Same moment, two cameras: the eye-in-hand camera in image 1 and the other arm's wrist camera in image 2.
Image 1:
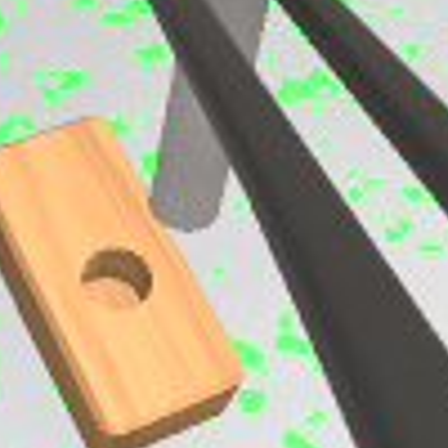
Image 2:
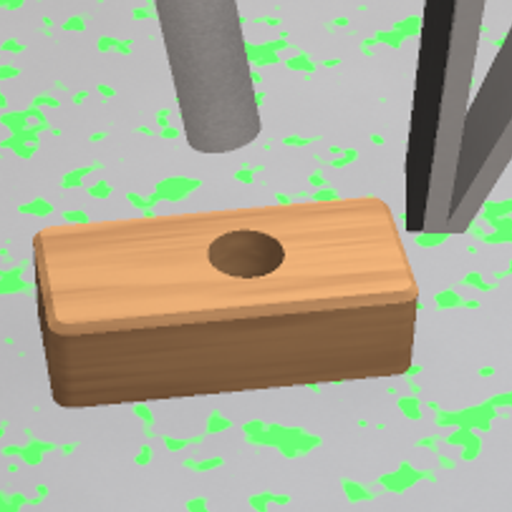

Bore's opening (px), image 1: [117, 278]
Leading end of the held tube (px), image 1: [183, 204]
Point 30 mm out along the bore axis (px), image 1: [143, 187]
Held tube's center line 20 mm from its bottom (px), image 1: [203, 114]
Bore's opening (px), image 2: [246, 253]
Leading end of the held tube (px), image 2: [224, 131]
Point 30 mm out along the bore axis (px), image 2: [250, 81]
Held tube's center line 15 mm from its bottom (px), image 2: [204, 41]
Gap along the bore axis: 14.6 mm
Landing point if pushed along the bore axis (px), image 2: [222, 212]
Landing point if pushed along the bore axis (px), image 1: [168, 247]
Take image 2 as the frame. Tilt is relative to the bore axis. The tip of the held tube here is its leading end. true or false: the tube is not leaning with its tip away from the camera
true
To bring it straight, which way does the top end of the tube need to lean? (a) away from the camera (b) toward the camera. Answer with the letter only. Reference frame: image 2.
b
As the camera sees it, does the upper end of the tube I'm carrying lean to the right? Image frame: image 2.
No
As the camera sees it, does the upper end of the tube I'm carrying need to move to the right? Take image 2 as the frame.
Yes
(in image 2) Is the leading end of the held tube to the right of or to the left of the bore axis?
Left
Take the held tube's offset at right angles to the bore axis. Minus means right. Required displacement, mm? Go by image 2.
-3.7 mm
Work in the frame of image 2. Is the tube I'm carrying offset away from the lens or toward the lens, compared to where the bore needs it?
It's offset away from the lens.
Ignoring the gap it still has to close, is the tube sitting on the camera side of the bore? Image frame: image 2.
No
